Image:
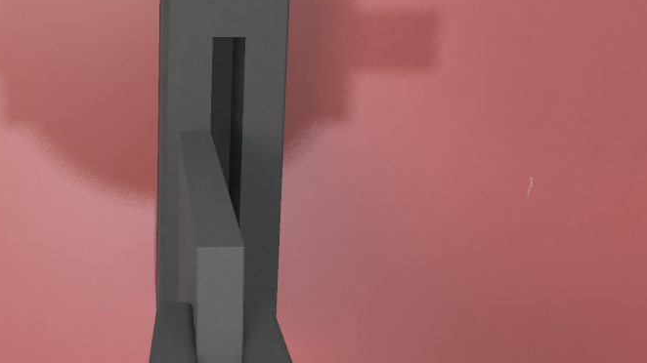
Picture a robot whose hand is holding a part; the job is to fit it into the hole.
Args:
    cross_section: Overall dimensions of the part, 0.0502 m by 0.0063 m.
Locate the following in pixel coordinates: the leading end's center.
(194, 249)
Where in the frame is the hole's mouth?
(225, 156)
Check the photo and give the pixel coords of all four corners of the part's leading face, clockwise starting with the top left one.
(178, 131), (210, 131), (208, 360), (178, 360)
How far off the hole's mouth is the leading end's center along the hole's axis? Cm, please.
0.73 cm
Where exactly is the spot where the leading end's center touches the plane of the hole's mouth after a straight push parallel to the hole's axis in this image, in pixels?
(192, 236)
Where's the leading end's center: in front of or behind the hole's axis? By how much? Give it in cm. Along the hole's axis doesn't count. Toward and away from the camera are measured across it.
Behind, 1.59 cm
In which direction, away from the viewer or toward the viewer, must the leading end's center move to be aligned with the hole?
Toward
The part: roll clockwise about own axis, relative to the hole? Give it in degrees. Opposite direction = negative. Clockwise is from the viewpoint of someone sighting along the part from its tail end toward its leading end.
-1
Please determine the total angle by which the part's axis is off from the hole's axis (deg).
0°
